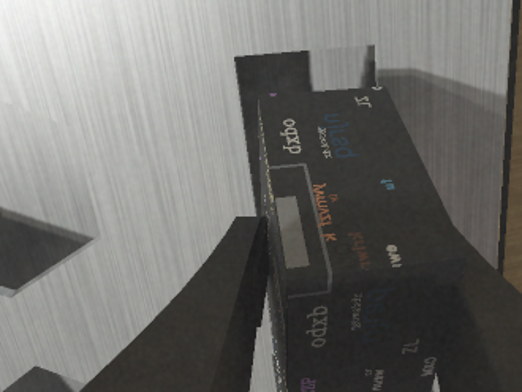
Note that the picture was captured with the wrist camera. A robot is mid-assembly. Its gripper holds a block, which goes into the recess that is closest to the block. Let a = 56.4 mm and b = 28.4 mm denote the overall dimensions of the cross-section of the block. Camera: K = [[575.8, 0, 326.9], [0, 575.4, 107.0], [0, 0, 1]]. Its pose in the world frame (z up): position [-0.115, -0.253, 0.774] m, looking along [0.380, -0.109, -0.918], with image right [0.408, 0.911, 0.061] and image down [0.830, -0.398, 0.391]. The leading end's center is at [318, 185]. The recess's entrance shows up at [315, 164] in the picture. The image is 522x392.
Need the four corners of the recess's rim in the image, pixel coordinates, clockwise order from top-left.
[233, 56], [376, 44], [384, 255], [263, 267]
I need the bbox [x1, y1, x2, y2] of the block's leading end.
[257, 85, 385, 267]
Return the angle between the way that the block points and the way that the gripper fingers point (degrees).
20 degrees
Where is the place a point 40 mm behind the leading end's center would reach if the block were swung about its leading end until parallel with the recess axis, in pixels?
[328, 298]
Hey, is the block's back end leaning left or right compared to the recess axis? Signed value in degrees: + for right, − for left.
6
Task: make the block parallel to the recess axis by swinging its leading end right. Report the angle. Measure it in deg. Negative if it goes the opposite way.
6
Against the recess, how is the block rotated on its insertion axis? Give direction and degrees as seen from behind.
Clockwise 5°
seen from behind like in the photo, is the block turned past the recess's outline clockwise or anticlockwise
clockwise
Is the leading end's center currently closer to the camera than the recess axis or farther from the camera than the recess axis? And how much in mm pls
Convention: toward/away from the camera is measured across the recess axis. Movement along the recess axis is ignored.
farther, 0.9 mm
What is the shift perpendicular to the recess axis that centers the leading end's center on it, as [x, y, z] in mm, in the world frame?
[-0.9, 0.0, 0.0]
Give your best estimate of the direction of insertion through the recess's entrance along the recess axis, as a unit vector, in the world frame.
[0.00, 0.00, -1.00]
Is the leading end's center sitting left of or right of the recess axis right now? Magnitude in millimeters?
right, 0.3 mm
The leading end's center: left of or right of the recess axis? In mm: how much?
right, 0.3 mm
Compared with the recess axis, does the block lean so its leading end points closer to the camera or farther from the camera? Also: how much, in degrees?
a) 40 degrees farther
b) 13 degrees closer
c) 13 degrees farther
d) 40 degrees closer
b
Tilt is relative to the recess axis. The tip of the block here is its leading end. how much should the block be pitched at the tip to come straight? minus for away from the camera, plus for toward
-13°
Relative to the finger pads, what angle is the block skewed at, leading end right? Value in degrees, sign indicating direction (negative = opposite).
-10
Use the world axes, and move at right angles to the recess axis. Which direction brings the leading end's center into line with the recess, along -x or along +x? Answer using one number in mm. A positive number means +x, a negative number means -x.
-0.9
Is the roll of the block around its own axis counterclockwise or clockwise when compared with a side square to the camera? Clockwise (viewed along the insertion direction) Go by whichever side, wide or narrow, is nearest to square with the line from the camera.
clockwise
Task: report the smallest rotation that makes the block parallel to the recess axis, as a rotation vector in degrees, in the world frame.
[2, -14, 0]
